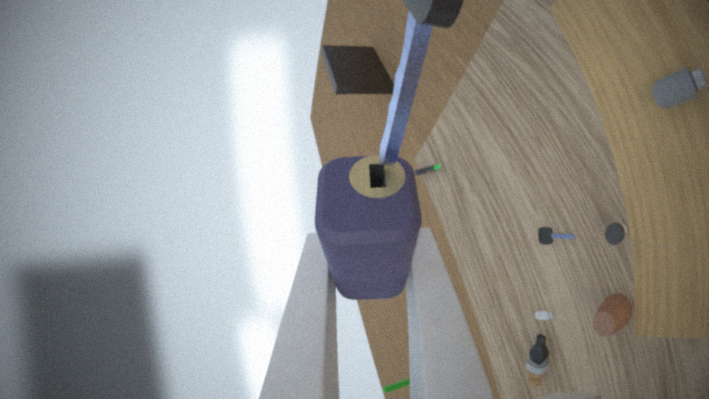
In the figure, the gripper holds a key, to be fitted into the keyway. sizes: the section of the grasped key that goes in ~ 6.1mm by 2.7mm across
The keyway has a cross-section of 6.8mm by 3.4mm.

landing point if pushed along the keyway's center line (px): [385, 167]
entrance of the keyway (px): [377, 175]
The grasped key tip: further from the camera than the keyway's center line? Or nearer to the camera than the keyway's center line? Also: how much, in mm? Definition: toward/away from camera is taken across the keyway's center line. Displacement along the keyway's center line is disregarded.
2.4 mm further
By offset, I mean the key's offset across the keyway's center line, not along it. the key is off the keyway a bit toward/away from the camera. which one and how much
away, 2.4 mm
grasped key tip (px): [385, 162]
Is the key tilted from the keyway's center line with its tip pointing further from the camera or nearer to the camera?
nearer
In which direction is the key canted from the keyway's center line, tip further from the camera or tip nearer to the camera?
nearer
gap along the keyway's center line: 1.5 mm
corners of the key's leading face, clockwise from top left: [379, 159], [391, 159], [391, 165], [379, 165]
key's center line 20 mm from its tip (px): [405, 82]
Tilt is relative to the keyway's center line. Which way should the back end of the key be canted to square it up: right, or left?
It should be canted left.
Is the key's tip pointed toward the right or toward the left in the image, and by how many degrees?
Toward the left, 9°
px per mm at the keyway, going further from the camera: 3.5
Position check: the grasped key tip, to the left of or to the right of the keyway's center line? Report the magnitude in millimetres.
1.8 mm right
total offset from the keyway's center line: 3.0 mm
